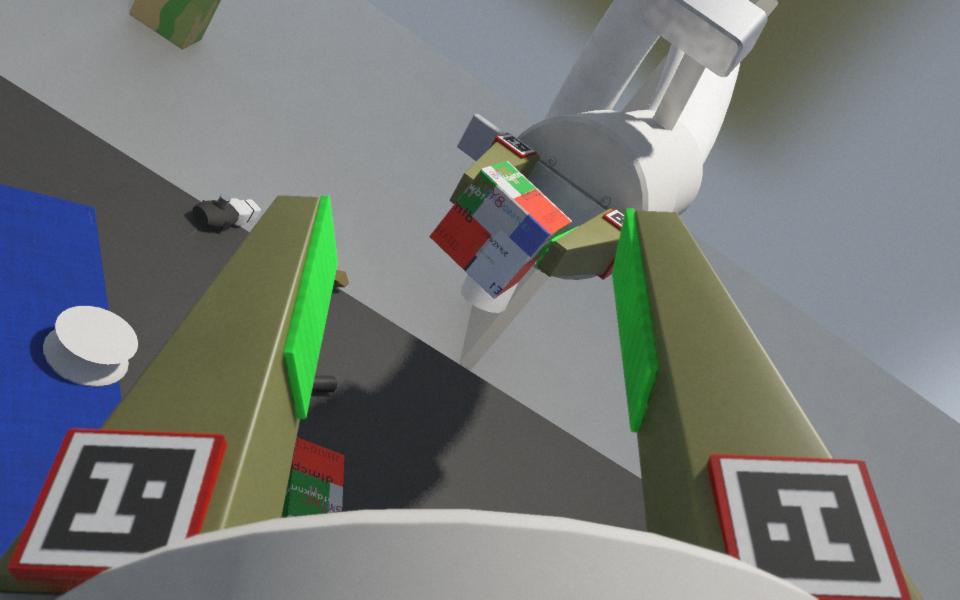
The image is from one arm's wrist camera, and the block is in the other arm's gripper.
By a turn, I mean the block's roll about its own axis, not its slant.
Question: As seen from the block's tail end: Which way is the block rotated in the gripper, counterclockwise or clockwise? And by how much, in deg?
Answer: counterclockwise, 8°
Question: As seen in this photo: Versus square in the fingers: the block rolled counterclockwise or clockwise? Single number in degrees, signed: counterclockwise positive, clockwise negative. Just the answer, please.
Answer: -8
